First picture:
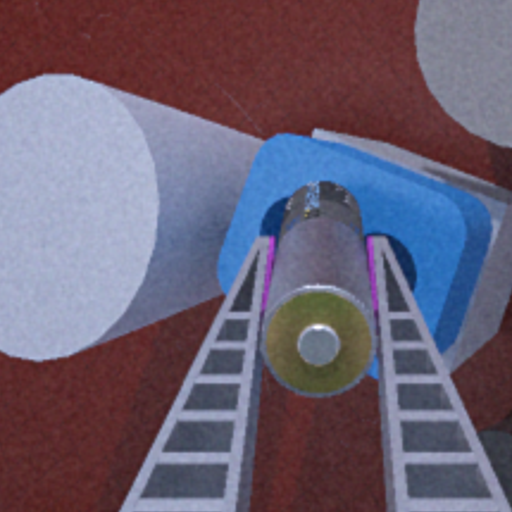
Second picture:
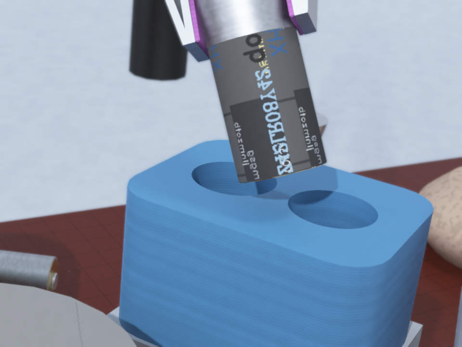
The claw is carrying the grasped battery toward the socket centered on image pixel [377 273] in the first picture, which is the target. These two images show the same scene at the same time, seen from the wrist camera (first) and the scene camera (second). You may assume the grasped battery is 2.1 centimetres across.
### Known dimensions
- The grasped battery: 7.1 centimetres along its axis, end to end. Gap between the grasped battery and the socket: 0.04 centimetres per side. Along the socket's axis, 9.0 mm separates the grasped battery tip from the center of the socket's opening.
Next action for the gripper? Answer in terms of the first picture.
Swing the grasped battery's rear end 20 degrees toward the top of the picture and 19 degrees away from the viewer, pivoting on its tip. Move the grasped battery 16.6 mm toward the bottom of the picture and 9.8 mm toward the viewer. Then guide it straight in.
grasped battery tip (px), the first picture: (322, 218)
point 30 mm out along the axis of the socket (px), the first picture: (336, 285)
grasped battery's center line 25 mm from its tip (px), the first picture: (321, 251)
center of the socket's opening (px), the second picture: (234, 177)
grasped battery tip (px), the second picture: (283, 173)
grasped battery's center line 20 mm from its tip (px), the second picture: (263, 89)
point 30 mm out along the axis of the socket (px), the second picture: (247, 62)
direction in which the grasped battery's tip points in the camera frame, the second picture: [0.23, 0.97, 0.04]
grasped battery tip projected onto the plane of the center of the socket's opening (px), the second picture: (278, 208)
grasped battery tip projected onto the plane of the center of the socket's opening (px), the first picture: (335, 217)
